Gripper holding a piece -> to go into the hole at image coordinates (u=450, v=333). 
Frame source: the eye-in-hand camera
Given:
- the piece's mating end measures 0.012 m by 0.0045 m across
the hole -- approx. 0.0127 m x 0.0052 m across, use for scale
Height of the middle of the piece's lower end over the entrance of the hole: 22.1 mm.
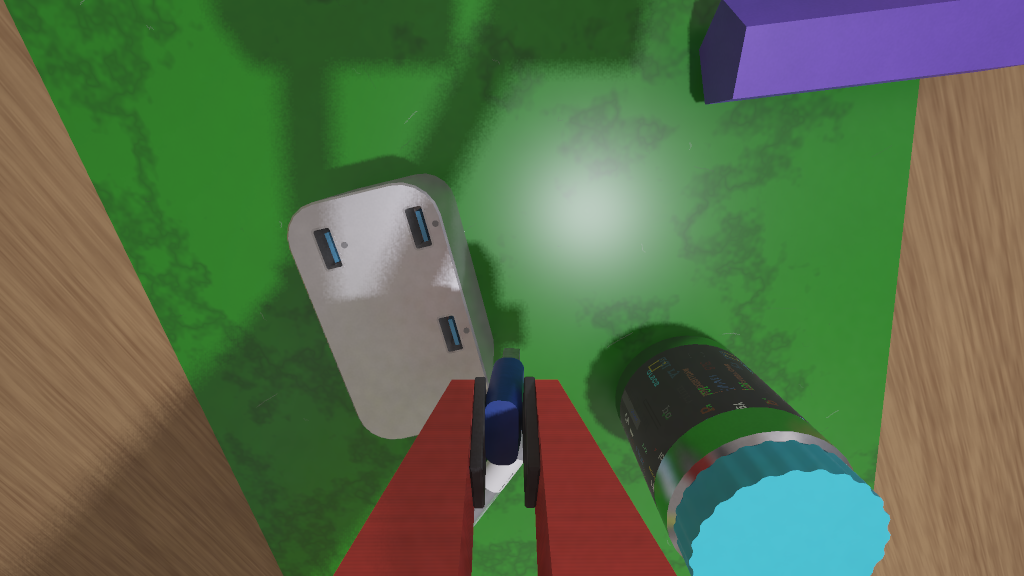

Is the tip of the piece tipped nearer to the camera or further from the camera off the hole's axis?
further
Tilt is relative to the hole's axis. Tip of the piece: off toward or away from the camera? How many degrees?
Away, 2°
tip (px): (511, 367)
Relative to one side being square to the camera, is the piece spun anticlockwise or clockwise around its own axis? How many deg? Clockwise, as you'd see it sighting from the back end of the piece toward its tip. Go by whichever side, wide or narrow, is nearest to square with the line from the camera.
anticlockwise, 8°
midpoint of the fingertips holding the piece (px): (504, 398)
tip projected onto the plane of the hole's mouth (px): (510, 334)
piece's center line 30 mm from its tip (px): (502, 427)
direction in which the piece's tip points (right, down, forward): [0.07, -0.27, 0.96]
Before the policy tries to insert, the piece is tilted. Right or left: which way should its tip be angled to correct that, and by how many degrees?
Left, 5 degrees
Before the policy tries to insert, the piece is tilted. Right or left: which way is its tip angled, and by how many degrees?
Right, 5 degrees
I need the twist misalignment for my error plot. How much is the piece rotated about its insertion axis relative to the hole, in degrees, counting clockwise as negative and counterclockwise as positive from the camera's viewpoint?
-13°
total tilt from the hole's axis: 6°
